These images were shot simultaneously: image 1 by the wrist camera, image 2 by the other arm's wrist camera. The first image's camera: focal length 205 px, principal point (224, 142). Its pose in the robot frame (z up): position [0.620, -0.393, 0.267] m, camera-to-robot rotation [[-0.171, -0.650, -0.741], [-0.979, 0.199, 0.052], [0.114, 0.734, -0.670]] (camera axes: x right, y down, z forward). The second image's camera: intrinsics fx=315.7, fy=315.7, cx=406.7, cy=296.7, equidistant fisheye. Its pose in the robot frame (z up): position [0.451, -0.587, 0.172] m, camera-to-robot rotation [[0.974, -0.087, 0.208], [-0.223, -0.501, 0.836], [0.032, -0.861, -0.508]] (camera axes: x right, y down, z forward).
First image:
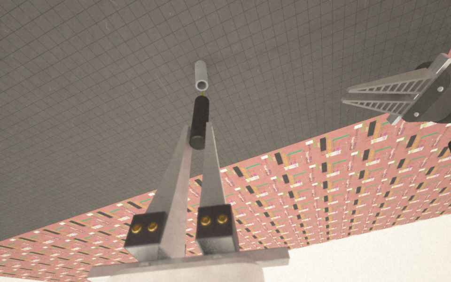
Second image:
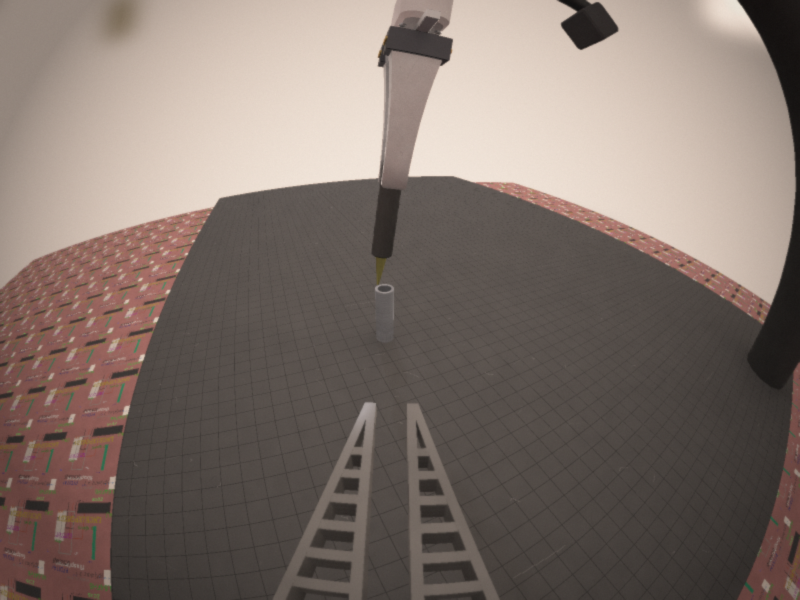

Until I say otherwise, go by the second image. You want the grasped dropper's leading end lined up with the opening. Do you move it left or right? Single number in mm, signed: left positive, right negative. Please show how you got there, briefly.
Tip at (377, 284), opening at (384, 288)
Gap along the axis ≈ 3.9 mm
Pushed straight in, it lands at (377, 288)
Its miss has a component of 6.7 px left
Scale that way ≈ 1.24 px/mm
Offset = 6.7 / 1.24 = 5.4 mm
Answer: -5.4
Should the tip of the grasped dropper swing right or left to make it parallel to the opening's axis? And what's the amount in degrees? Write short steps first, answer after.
Tip at (377, 284)
50 mm back along its center line: (385, 223)
If it were straight, that would be at (377, 224)
The difference has a component of 8.3 px right
At about 1.36 px/mm, that's 8.3 / 1.36 = 6.1 mm
Its back end leans asin(6.1 / 50) = 7° that way, so its tip points left
Answer: right, 7 degrees
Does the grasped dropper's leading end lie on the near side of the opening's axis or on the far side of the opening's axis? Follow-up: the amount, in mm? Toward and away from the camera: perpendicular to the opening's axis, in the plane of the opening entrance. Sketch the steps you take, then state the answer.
The second image: tip at (377, 284), opening at (384, 288)
The first image: tip at (203, 91), opening at (201, 85)
Let g be the gap along the axis, d the offset away from the second image's camera, and s the offset to the right in the second image
s ≈ -5.4 mm
In the second image it looks 3.1 mm out along the axis: 0.87 g + 0.49 d + 0.01 s = 3.1
In the first image it looks 0.8 mm across the axis (right is positive): -1.0 d - 0.05 s = 0.8
Solving: g = 3.9 mm, d = -0.5 mm
Answer: near side, 0.5 mm
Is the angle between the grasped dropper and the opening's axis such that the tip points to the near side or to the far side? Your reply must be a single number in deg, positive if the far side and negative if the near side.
-4
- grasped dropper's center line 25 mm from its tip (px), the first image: (202, 101)
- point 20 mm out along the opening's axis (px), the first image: (202, 95)
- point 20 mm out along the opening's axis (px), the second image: (384, 266)
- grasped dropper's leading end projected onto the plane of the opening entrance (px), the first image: (202, 89)
